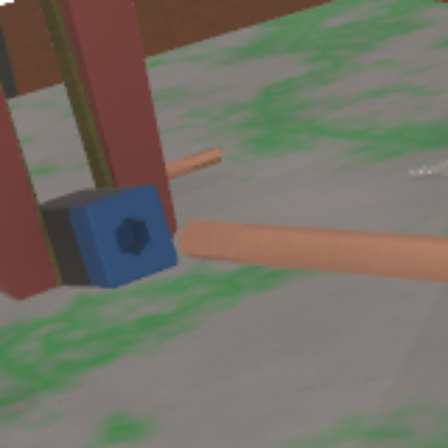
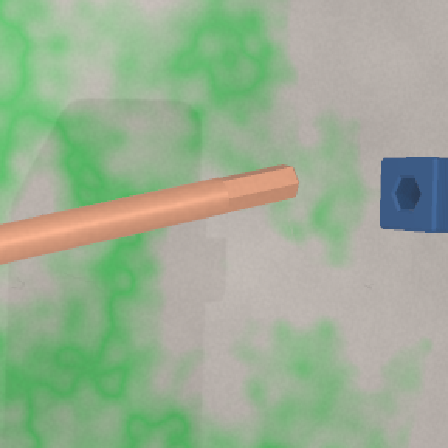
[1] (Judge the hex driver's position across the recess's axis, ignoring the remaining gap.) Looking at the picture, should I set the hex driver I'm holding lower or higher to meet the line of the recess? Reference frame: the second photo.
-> lower

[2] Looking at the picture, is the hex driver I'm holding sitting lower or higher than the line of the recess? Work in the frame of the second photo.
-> higher

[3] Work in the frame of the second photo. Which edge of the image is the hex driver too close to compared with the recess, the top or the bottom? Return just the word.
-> top

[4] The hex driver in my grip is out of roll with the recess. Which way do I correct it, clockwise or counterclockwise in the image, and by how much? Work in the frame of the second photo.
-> Counterclockwise, by 7.0°.

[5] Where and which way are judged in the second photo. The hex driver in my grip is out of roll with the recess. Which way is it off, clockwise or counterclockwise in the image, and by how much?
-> Clockwise, by 7.0°.

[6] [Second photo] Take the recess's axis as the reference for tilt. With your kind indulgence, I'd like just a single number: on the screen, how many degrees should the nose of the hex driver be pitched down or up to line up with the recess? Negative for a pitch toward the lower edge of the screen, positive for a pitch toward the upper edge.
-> -13.0°

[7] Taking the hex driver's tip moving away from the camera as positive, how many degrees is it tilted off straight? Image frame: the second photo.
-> -7.7°

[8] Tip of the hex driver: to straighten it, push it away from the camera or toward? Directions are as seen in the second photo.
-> Away
